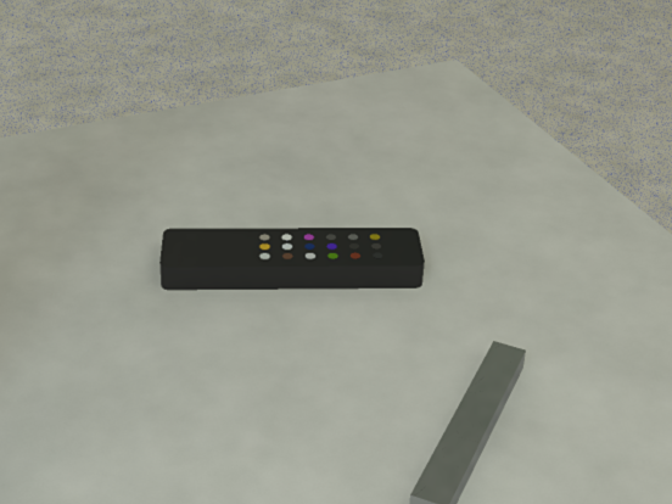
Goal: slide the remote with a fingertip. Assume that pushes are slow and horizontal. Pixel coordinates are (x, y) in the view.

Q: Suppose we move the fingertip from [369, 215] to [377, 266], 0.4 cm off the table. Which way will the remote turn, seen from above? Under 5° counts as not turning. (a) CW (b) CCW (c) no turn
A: a
